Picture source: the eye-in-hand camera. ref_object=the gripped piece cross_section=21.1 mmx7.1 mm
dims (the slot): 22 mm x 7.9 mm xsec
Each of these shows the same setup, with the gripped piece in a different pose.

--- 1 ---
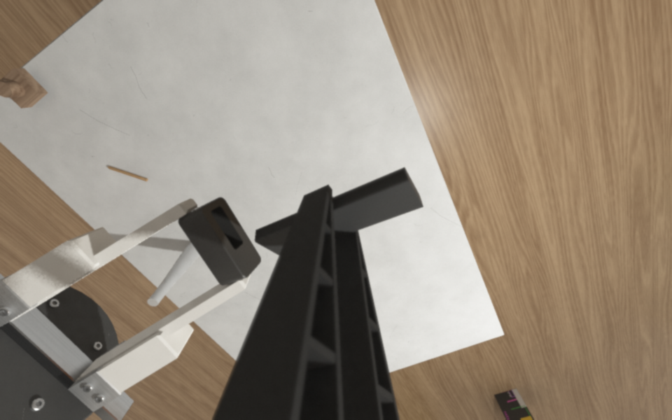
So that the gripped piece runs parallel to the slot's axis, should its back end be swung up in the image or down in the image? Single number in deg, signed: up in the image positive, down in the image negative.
-1
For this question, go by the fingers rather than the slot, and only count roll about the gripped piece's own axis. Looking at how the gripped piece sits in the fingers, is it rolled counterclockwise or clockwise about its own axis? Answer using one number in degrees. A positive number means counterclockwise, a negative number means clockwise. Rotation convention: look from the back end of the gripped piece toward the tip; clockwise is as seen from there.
13
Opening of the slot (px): (227, 227)

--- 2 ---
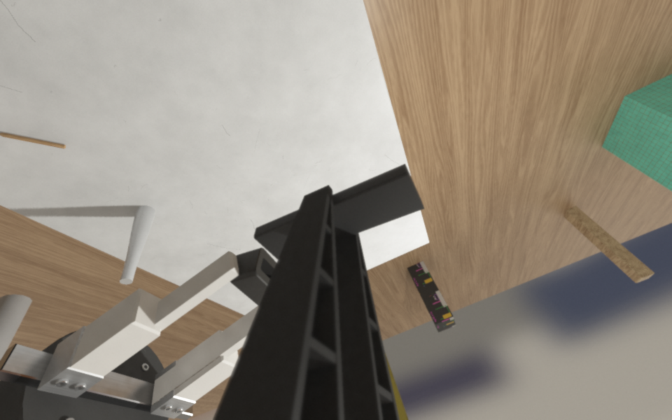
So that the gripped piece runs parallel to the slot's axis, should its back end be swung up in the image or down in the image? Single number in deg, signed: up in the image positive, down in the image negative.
-4
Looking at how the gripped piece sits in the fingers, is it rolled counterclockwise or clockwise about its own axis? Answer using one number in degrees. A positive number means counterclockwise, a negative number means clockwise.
0
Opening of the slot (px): (272, 274)
